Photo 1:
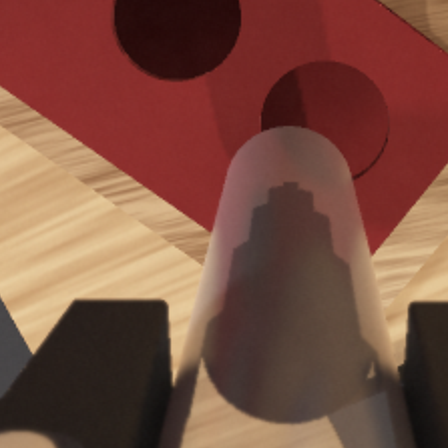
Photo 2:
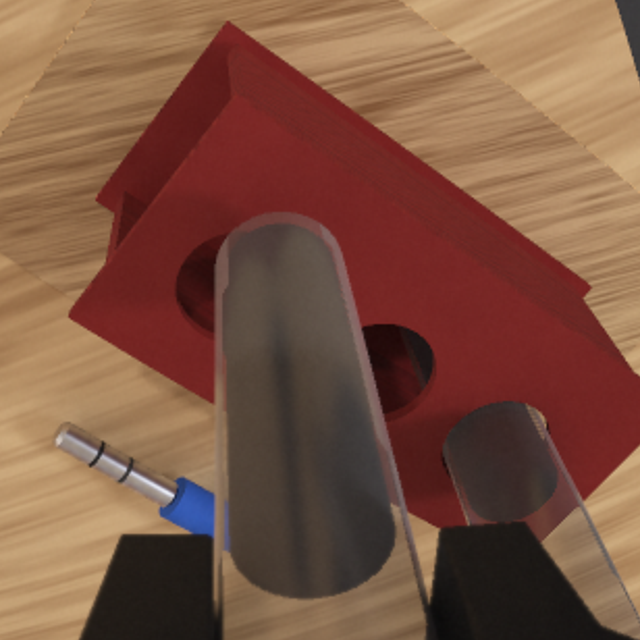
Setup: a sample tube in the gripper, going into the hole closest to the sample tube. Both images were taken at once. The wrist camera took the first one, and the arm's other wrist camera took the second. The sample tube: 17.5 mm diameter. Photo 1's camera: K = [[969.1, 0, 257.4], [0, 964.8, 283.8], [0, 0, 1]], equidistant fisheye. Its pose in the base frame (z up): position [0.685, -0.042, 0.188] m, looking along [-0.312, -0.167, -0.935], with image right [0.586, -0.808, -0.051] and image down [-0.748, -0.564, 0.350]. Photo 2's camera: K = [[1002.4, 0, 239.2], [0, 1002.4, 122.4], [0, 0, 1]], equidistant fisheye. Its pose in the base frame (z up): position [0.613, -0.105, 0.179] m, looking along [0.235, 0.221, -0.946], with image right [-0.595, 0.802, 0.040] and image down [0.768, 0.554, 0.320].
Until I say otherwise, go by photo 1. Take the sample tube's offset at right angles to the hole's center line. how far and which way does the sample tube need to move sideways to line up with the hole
5.0 mm right
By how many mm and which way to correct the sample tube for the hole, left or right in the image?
5.0 mm right
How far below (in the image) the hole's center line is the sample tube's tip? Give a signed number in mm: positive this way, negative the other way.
7.4
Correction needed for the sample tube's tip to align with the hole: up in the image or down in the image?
up
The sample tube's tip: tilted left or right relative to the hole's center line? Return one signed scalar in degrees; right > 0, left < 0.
-1
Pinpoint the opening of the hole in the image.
(325, 124)
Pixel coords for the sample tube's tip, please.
(288, 186)
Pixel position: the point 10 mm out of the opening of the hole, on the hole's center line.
(326, 138)
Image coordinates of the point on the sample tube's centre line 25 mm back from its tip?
(288, 241)
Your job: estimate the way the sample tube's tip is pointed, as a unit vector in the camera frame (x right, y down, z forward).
[0.03, -0.35, 0.94]
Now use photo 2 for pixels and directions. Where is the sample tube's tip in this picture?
(279, 267)
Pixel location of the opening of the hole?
(239, 290)
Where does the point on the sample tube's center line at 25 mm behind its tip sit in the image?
(291, 366)
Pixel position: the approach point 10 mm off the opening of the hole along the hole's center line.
(242, 324)
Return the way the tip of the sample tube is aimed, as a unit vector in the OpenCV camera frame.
[-0.02, -0.32, 0.95]
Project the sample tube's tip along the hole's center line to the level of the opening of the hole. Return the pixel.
(275, 244)
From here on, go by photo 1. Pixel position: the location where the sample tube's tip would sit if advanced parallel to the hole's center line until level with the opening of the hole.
(289, 173)
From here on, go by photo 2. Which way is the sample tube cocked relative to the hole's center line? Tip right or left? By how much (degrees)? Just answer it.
1° right
